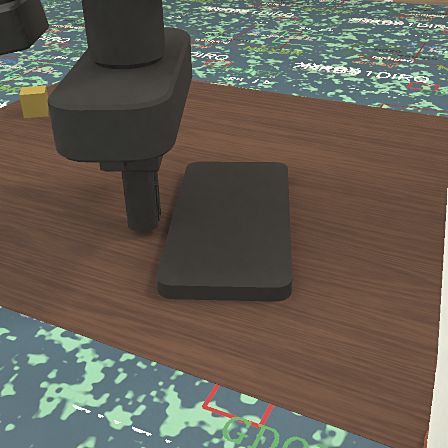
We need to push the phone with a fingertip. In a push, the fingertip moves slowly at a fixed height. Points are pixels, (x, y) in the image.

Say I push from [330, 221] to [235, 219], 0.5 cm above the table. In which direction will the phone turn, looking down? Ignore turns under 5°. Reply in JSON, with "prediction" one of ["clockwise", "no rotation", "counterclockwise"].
{"prediction": "no rotation"}
